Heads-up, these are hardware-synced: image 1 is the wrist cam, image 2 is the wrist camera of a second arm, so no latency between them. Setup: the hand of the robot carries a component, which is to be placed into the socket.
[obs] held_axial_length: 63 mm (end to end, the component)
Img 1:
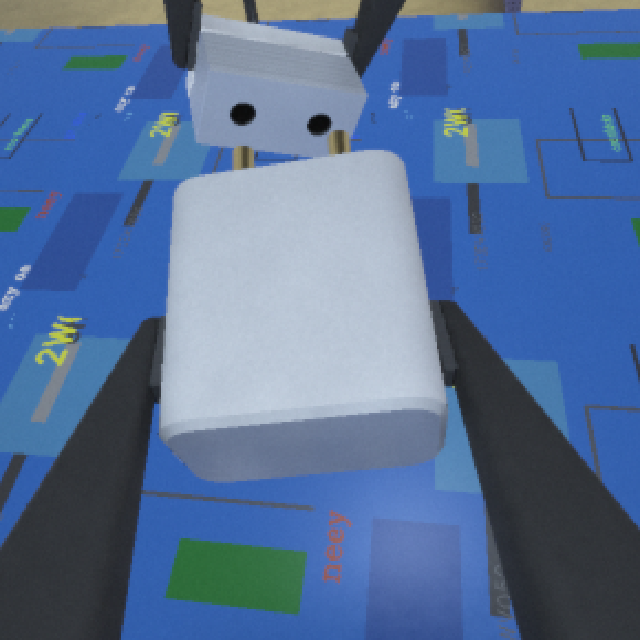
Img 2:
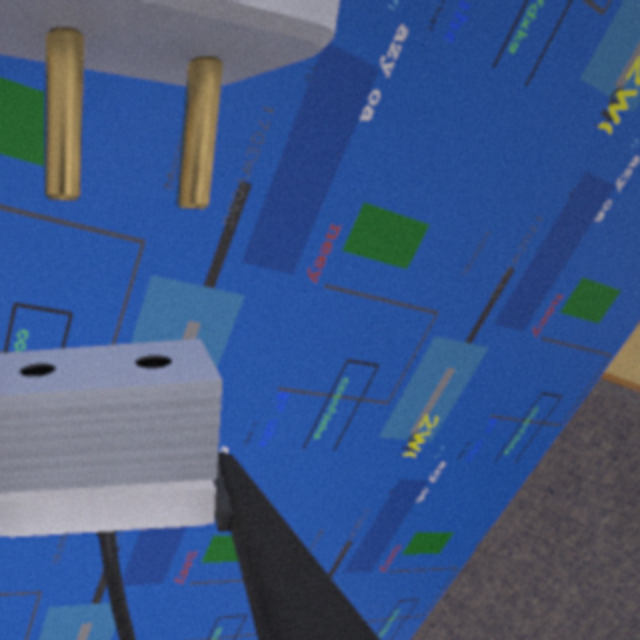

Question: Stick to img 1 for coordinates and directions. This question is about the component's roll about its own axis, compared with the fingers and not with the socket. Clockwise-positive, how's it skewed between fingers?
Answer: -7.0°

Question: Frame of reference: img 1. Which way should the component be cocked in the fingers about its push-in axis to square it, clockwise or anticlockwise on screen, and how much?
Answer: clockwise, 7.0°

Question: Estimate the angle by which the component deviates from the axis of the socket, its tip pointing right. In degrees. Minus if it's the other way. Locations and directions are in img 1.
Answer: 10.4
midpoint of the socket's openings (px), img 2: (95, 365)
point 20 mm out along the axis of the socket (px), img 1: (298, 172)
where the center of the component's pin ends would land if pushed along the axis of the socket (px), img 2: (135, 387)
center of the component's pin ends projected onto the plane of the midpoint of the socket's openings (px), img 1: (268, 77)
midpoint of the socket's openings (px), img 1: (281, 119)
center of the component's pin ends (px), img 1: (290, 144)

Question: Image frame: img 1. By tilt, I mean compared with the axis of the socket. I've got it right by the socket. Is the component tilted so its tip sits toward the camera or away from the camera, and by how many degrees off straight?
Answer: Tip toward the camera, 5.8°

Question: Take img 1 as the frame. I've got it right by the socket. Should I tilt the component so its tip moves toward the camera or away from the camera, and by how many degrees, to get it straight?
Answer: Tip away from the camera, 5.8°

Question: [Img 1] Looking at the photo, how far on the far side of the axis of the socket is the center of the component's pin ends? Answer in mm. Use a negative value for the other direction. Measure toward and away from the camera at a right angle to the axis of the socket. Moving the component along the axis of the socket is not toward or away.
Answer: -11.3

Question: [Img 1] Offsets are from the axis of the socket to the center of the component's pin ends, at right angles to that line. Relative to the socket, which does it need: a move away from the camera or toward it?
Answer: away
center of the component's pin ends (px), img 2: (130, 204)
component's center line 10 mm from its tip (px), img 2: (135, 113)
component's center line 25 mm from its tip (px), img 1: (296, 244)

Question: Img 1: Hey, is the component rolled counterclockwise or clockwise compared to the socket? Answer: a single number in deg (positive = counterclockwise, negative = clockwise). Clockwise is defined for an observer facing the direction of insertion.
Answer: 26.2

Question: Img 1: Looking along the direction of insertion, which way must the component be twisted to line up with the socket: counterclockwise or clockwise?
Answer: clockwise
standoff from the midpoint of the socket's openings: 24.9 mm

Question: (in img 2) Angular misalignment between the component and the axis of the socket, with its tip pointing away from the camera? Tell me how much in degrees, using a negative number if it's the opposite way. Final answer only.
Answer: -10.5

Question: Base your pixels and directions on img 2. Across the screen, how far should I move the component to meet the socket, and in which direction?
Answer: 6.1 mm to the left
